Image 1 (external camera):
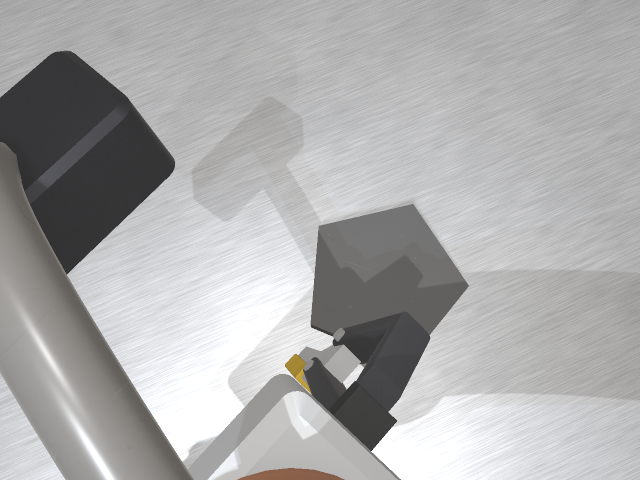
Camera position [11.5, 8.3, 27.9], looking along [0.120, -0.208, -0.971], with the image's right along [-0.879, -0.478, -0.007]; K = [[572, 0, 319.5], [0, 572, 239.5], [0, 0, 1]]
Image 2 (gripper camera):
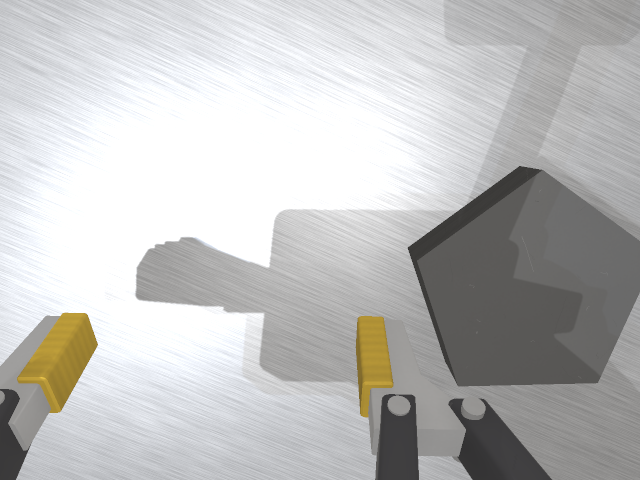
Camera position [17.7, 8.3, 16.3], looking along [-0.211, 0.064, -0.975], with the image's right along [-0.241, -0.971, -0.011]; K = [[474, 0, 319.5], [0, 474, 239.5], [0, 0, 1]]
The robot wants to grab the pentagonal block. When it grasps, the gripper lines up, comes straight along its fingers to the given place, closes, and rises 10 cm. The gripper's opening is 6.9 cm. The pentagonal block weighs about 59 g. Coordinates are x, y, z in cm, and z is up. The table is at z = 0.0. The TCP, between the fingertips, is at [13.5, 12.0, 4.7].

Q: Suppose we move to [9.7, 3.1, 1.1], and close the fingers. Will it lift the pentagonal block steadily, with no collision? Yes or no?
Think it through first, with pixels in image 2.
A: Open fingertips: [426, 329] and [629, 332]
Their height above the table: 1.1 cm
Way in: clear.
The fingers overlap it by 0.9 cm from their tips.
Width at the pads: 5.9 cm
Once gripped, the pads press on it about 20° from head-on.
Weight: about 59 g
Center of mass: [522, 285]
The pads can hold that.
Answer: Yes

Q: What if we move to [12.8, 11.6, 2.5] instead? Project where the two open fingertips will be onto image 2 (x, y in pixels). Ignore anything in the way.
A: [146, 315] and [368, 318]

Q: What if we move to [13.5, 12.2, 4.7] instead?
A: [86, 330] and [349, 333]
